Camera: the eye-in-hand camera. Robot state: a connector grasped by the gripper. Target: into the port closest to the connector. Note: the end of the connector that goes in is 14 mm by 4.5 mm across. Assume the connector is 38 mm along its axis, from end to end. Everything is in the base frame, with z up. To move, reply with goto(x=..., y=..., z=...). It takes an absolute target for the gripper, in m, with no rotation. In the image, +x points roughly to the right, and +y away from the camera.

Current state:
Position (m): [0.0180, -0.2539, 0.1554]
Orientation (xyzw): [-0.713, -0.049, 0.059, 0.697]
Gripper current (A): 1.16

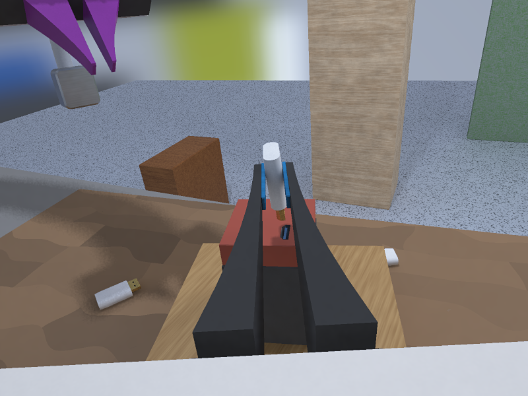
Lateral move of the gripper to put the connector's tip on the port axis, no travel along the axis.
goto(x=0.0199, y=-0.2551, z=0.1554)
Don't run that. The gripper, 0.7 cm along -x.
goto(x=0.0110, y=-0.2539, z=0.1554)
